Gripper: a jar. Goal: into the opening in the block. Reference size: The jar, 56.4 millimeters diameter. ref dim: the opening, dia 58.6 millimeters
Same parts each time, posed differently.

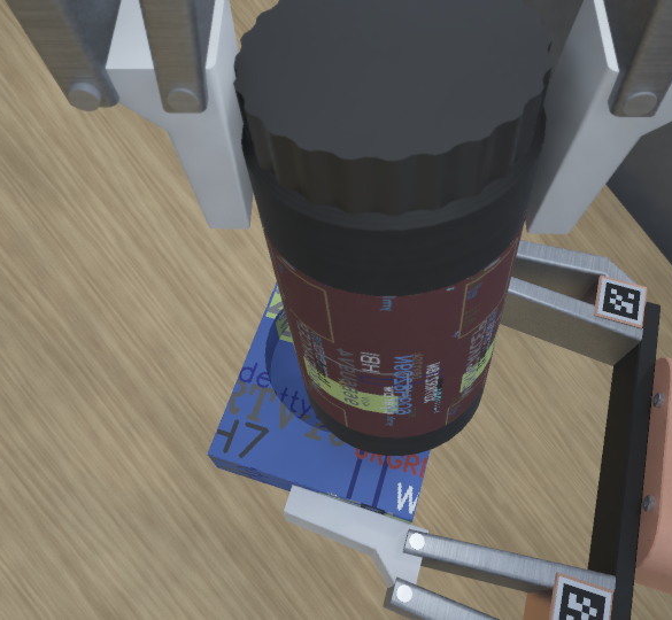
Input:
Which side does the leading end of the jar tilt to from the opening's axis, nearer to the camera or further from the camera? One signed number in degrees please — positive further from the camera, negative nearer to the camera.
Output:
-6

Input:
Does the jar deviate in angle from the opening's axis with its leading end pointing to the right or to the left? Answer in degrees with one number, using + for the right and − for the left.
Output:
+4

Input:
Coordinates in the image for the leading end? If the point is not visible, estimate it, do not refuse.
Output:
(392, 373)

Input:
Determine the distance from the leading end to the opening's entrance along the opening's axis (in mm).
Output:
9 mm

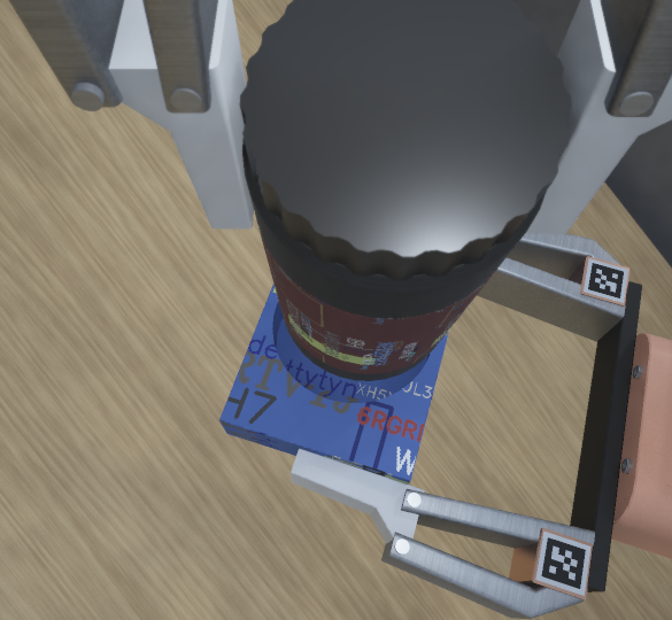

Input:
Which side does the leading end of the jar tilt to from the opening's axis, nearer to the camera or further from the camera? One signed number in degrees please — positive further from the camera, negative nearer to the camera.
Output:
+10

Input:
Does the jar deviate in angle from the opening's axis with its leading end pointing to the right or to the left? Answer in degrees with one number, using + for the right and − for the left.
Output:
-1

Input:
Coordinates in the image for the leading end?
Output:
(365, 298)

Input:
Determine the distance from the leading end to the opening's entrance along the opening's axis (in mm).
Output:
19 mm

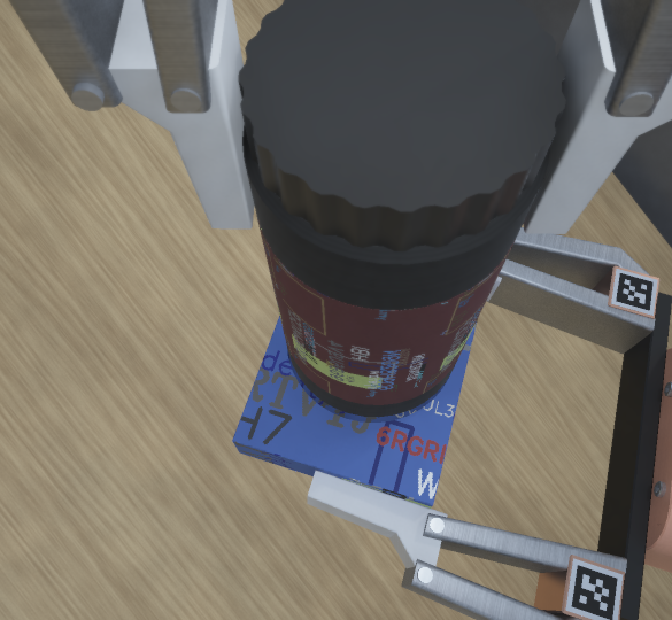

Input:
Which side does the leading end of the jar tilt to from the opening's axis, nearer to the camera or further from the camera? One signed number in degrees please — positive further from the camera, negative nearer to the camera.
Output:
+1

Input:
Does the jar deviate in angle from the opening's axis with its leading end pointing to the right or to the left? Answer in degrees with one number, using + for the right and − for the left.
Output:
0

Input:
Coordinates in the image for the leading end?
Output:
(372, 334)

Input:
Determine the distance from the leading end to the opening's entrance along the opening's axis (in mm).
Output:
11 mm

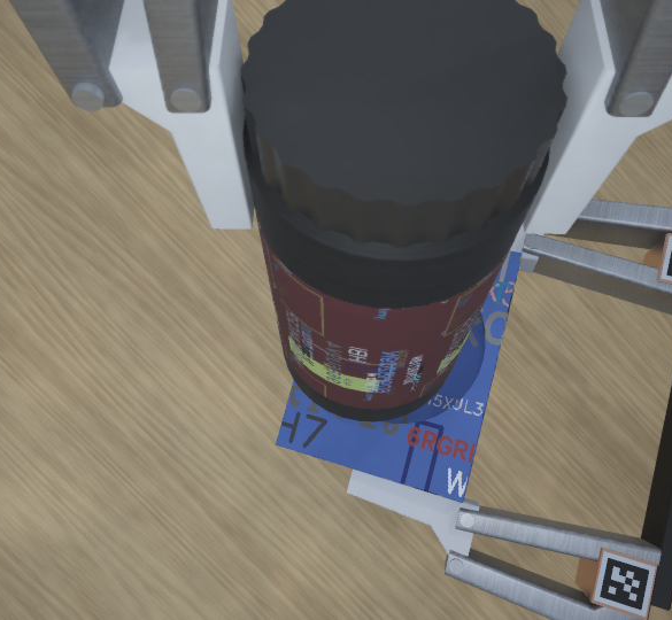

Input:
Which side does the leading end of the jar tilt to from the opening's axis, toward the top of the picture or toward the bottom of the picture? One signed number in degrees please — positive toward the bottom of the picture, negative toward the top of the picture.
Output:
+13

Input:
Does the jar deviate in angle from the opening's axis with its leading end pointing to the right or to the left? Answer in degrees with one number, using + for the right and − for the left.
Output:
-13

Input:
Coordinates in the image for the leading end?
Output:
(368, 339)

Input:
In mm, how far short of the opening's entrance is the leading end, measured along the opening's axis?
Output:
Hard to tell from nearly end-on: roughly 13 to 36 mm. A look from the side would settle it.
